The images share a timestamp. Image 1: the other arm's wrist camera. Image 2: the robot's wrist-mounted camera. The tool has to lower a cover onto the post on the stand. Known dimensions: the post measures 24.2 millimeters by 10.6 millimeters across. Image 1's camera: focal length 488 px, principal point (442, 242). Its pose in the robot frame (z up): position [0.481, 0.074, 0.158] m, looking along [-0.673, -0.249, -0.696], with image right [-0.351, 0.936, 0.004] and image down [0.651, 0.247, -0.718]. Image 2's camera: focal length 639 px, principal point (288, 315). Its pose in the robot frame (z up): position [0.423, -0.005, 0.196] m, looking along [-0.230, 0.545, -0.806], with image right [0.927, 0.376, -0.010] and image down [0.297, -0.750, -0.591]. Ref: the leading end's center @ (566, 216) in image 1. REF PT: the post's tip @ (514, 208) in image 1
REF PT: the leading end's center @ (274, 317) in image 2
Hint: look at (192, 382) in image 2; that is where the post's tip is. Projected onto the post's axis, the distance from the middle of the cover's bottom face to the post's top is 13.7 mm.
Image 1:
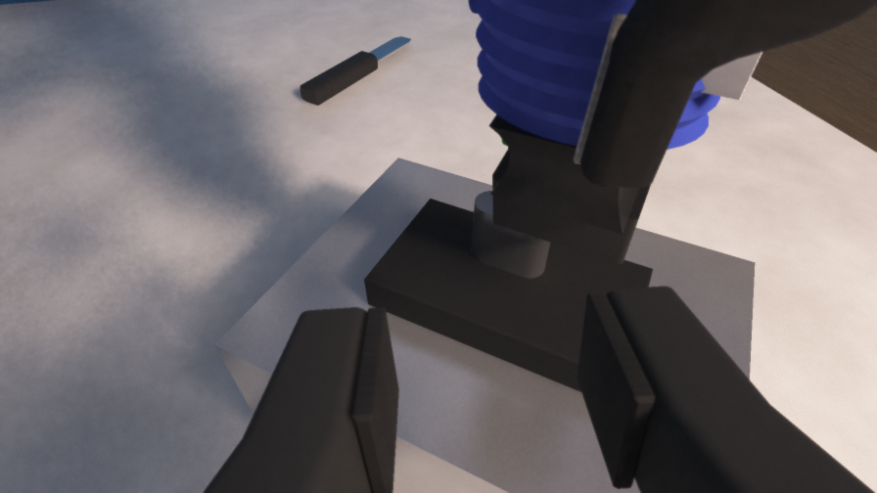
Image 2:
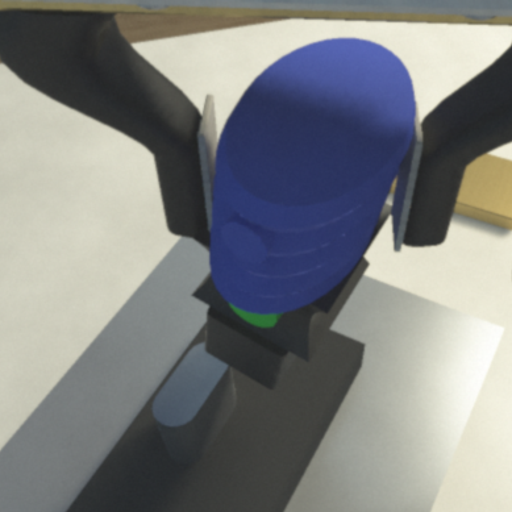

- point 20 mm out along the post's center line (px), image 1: (522, 149)
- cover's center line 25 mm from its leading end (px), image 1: (579, 137)
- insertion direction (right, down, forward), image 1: [0.00, 0.72, 0.70]
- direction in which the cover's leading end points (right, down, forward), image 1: [0.09, 0.60, 0.80]
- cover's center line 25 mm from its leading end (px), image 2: (290, 252)
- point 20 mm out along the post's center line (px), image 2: (179, 333)
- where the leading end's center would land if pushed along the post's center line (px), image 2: (276, 351)
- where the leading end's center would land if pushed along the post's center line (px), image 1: (556, 256)
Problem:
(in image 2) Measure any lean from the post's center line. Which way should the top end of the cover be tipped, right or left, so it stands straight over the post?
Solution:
It should be tipped left.
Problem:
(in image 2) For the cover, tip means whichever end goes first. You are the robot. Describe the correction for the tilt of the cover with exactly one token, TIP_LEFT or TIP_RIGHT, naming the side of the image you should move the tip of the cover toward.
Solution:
TIP_RIGHT
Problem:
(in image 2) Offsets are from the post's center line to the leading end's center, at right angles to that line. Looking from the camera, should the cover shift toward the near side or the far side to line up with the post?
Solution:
Near side
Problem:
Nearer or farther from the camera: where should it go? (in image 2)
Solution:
nearer
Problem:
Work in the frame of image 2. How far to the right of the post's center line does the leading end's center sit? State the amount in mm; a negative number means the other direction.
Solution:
+20.7
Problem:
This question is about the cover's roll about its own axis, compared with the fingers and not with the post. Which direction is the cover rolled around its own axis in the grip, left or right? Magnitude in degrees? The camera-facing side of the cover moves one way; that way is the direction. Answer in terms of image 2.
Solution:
27 degrees left
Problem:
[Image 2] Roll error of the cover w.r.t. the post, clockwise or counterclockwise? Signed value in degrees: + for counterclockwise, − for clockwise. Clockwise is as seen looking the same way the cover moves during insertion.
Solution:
-1
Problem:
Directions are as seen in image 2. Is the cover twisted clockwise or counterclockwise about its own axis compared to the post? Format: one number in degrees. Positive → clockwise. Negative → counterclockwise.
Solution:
+1
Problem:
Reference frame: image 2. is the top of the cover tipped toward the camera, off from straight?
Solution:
yes
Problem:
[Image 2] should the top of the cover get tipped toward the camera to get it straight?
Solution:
no
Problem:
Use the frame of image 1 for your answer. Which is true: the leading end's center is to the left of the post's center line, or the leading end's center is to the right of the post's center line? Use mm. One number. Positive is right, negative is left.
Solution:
+13.5
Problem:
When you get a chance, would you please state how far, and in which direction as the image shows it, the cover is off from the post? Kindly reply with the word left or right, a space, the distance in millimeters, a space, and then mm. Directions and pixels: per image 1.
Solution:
right 13.5 mm
